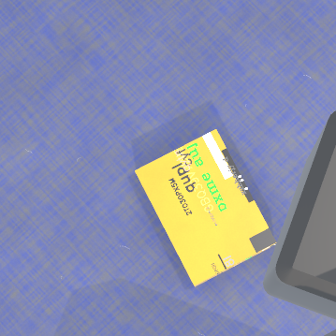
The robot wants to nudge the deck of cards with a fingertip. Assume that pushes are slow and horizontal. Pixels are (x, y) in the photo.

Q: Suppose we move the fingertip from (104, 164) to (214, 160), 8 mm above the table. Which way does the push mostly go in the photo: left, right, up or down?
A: right

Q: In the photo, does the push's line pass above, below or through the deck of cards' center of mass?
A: Above it

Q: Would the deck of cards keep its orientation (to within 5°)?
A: No.
